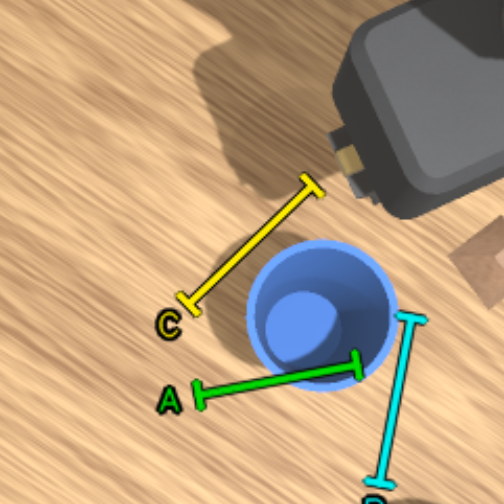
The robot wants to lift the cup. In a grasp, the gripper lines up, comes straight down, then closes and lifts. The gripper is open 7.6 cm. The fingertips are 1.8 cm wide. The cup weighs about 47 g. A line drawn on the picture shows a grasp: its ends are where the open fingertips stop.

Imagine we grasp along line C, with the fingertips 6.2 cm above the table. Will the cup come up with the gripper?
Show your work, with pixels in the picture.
Open fingertips: (188, 304) and (312, 185)
Way in: clear.
Between the pads: nothing. They close 0.3 cm to the side of it.
Answer: No
